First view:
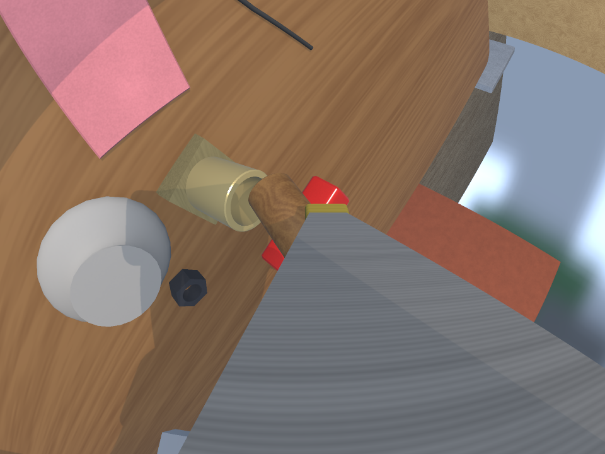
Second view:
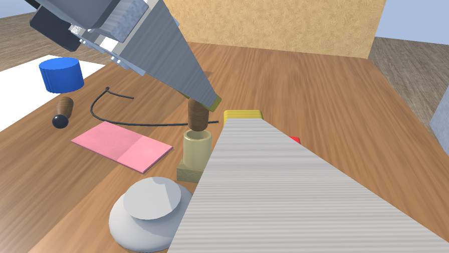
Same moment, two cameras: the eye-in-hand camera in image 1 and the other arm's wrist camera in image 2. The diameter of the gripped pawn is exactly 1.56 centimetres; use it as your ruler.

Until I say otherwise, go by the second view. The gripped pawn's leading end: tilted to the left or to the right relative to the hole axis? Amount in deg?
left, 0.8°
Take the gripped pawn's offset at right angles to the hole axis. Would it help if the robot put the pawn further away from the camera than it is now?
No
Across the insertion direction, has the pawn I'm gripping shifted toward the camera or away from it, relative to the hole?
It has shifted away from the camera.
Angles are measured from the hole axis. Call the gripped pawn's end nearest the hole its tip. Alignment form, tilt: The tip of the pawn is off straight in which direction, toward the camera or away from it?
The tip is off straight by 27.2° away from the camera.
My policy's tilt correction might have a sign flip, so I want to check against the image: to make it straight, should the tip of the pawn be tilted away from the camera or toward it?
The tip should be tilted toward the camera.
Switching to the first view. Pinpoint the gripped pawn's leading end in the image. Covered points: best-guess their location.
(269, 190)
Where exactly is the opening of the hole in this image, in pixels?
(250, 201)
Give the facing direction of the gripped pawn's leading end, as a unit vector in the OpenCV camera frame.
[-0.53, -0.73, 0.43]
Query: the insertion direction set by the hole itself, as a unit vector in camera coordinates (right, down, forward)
[-0.77, -0.34, 0.54]
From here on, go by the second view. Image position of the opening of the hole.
(197, 134)
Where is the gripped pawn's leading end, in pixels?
(197, 123)
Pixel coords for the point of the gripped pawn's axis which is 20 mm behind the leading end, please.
(198, 106)
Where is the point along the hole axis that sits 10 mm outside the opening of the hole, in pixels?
(198, 122)
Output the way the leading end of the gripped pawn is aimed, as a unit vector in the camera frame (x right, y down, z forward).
[-0.10, 0.63, 0.77]
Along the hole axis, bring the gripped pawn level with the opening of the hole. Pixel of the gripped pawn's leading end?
(197, 131)
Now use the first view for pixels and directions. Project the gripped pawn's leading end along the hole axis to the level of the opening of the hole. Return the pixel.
(256, 185)
